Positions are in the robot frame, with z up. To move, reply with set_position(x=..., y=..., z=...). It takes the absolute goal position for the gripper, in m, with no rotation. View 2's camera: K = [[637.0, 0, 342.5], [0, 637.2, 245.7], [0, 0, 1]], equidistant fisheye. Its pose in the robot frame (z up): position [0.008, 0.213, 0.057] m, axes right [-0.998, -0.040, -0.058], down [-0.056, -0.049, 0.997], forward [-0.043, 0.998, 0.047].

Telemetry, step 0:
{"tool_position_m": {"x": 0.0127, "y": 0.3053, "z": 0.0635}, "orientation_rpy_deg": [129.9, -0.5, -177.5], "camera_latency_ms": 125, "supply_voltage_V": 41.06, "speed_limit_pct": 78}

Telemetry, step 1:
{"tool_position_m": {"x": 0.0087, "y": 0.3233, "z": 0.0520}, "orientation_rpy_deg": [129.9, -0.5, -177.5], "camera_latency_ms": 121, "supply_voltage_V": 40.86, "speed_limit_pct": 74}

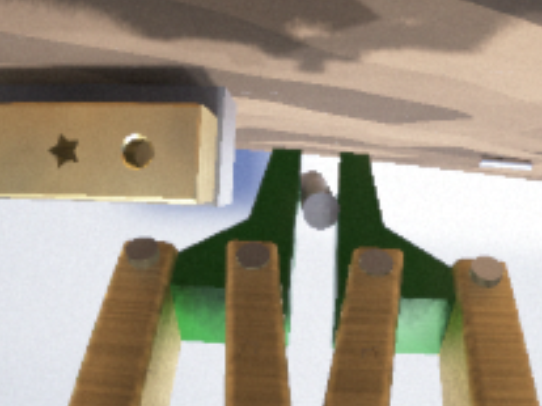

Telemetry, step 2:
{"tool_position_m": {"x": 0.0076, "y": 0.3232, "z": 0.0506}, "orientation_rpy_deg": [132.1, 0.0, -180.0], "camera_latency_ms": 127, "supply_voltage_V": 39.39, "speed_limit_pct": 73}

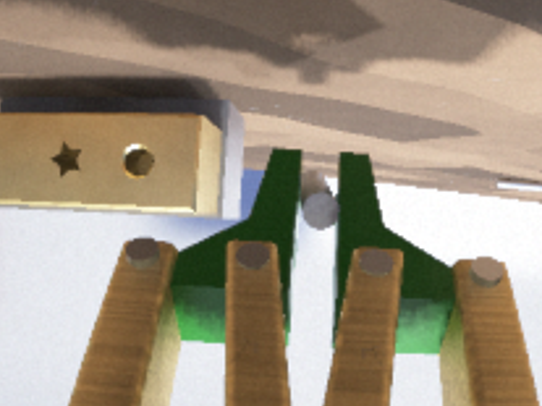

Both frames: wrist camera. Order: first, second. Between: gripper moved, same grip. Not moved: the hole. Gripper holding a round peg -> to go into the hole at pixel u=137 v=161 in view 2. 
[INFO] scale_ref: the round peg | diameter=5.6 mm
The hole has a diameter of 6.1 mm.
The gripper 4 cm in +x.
set_position(x=0.0476, y=0.3232, z=0.0506)
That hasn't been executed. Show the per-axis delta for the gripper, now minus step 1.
{"x": -0.0011, "y": -0.0001, "z": -0.0014}
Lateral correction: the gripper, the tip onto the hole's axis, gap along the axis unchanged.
set_position(x=0.0443, y=0.3232, z=0.0476)
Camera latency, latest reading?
127 ms
